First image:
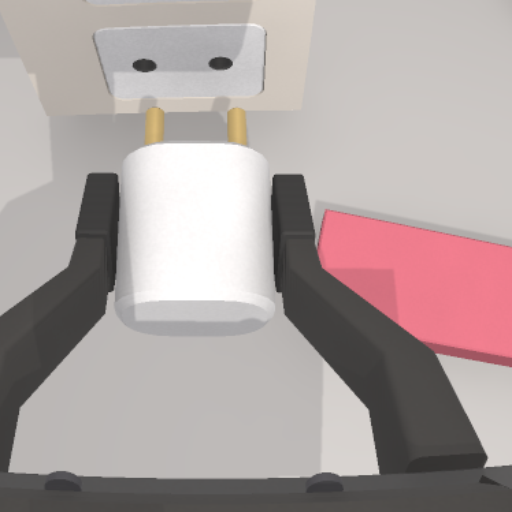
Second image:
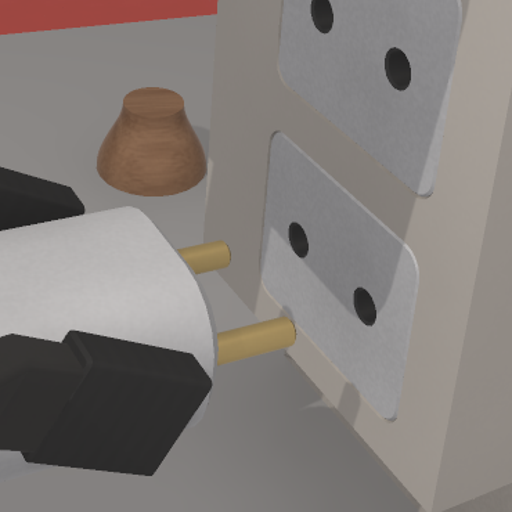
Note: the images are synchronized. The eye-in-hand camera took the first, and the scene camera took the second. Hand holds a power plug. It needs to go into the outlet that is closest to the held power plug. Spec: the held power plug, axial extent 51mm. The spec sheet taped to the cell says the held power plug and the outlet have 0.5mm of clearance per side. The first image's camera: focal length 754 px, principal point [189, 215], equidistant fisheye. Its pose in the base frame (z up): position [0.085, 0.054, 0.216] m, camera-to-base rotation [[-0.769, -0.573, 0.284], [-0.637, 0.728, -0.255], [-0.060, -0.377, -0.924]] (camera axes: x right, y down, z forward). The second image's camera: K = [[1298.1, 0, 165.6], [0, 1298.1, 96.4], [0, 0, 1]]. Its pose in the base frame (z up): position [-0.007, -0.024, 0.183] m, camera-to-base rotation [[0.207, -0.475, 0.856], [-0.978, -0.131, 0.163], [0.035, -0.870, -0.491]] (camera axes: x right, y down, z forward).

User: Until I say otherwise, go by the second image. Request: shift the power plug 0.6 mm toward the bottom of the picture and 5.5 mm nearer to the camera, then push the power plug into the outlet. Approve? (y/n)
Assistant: No. That move goes the wrong way. Swing the power plug's back end 3° toward the bottom of the picture and 3° further from the camera, pivoting on its leading end. Turn it 3° anticlockwise, as seen from its back end. Shift the power plug 0.6 mm toward the bottom of the picture and 5.5 mm further from the camera. Then push it straight in.
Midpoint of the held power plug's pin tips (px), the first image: [195, 111]
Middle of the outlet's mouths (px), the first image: [182, 64]
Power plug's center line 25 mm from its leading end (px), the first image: [195, 206]
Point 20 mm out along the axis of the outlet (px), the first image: [181, 134]
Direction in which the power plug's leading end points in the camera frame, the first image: [0.01, -0.90, 0.44]
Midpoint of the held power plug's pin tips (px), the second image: [256, 290]
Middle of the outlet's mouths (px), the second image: [330, 272]
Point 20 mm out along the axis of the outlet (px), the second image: [220, 305]
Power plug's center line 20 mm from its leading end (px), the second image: [137, 319]
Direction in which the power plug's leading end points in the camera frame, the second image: [0.88, -0.14, 0.45]
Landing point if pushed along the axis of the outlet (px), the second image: [345, 263]
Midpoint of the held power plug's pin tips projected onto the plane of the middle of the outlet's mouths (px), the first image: [196, 54]
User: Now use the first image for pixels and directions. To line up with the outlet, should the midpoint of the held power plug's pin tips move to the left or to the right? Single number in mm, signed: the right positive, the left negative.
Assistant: -3.4
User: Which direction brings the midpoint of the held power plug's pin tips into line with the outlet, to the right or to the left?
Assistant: Left
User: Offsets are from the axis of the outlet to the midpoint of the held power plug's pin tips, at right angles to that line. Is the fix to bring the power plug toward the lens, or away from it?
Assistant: Away from the lens, 4.4 mm.
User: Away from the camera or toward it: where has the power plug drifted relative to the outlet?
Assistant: Toward it
